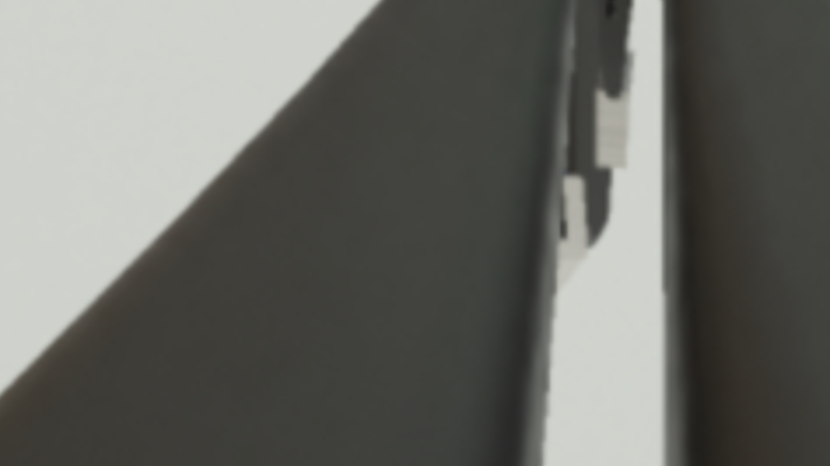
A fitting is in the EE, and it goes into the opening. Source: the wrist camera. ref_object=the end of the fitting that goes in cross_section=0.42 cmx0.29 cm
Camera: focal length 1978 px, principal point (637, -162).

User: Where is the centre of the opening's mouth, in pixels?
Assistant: (549, 216)

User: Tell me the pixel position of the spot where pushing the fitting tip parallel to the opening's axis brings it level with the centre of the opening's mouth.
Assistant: (561, 222)

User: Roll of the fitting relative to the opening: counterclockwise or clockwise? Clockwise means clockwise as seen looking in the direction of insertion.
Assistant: clockwise

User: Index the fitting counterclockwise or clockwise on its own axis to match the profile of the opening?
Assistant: counterclockwise

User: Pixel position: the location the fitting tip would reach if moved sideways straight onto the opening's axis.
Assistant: (600, 141)

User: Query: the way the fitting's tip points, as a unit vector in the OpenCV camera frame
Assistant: [-0.02, 0.52, 0.85]

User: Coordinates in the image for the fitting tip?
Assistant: (613, 147)

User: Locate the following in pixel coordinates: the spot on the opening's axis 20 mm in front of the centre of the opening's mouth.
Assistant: (598, 143)

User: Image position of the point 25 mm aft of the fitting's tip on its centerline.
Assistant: (617, 33)

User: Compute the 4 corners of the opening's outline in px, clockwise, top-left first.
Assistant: (532, 196), (562, 196), (565, 238), (535, 237)

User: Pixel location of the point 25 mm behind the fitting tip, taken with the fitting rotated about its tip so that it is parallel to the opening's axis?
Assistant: (691, 36)
